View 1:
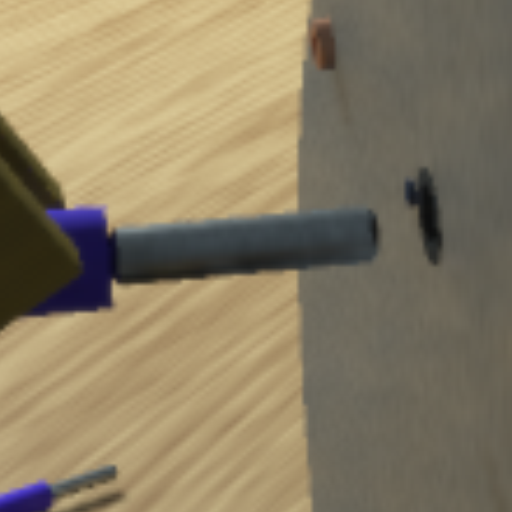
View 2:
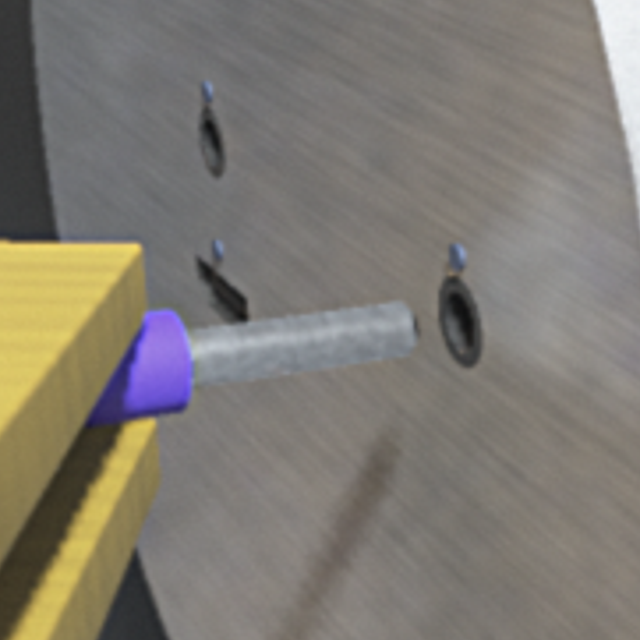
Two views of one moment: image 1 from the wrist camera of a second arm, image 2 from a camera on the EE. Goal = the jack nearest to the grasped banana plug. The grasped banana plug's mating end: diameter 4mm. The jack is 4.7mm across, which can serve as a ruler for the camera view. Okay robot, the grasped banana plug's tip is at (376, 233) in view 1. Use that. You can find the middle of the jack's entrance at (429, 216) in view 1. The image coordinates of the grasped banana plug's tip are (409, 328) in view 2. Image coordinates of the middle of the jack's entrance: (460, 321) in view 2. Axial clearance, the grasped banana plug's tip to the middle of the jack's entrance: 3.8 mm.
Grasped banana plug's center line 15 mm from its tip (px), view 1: (155, 253)
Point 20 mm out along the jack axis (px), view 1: (136, 251)
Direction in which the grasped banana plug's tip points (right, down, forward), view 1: [0.96, -0.08, 0.28]
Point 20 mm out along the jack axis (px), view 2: (202, 378)
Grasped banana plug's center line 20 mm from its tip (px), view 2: (144, 366)
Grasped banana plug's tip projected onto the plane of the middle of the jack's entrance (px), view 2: (455, 318)
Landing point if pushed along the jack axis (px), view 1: (429, 227)
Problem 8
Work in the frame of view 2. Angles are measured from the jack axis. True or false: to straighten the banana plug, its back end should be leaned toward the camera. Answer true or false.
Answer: false
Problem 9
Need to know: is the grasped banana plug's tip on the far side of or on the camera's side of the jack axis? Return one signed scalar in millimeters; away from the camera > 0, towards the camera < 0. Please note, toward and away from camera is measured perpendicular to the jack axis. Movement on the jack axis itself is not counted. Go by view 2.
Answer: 0.7
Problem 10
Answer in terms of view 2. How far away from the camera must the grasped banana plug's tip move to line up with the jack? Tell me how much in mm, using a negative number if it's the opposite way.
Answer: -0.7
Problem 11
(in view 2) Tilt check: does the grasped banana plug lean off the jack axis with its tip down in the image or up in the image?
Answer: Down
